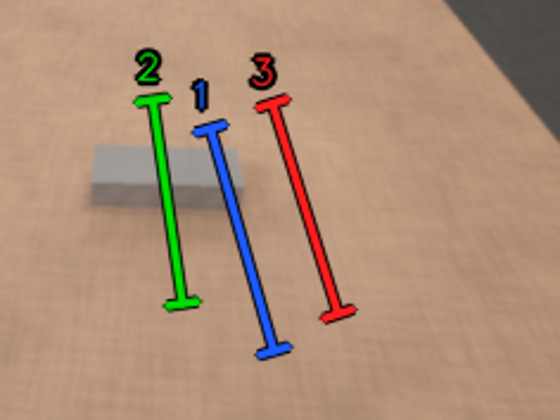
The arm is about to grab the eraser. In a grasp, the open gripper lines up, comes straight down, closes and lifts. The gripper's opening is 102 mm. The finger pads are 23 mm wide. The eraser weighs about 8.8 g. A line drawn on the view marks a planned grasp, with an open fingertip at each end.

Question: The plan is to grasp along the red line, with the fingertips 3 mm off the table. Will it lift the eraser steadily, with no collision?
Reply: No.
